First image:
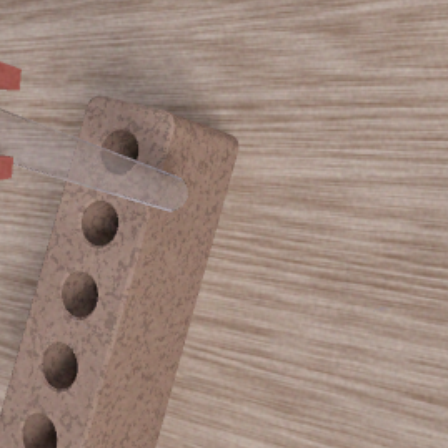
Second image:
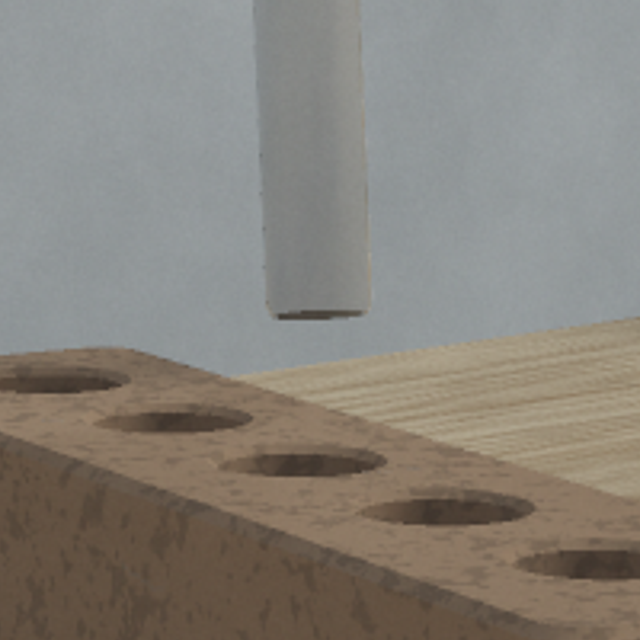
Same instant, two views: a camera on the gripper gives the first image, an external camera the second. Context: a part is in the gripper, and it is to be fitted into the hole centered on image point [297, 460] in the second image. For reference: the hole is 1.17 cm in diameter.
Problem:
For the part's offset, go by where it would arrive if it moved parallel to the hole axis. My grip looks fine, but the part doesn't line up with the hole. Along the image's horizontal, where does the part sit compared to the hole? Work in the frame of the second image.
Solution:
To the right of it.
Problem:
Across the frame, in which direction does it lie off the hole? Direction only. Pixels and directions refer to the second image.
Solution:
right
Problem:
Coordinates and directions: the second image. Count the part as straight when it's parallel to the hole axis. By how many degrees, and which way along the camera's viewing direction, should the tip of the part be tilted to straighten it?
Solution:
3.2° away from the camera
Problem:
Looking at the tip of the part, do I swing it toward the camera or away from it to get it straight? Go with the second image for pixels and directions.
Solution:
Away
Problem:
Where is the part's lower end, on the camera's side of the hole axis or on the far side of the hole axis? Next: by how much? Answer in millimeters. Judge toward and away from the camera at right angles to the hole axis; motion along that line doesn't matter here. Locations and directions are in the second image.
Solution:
39.1 mm to the far side
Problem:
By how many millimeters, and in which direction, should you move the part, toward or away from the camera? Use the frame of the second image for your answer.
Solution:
39.1 mm toward the camera
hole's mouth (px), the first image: [78, 294]
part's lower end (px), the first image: [173, 193]
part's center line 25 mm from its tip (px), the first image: [115, 174]
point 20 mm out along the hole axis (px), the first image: [27, 295]
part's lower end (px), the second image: [319, 314]
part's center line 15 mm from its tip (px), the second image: [311, 129]
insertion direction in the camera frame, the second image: [-0.01, 0.99, 0.12]
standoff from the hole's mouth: 4.4 mm
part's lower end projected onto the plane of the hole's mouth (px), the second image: [319, 368]
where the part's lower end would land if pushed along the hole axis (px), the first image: [182, 195]
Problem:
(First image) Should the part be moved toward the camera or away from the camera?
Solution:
away from the camera
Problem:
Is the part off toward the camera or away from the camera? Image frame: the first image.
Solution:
toward the camera
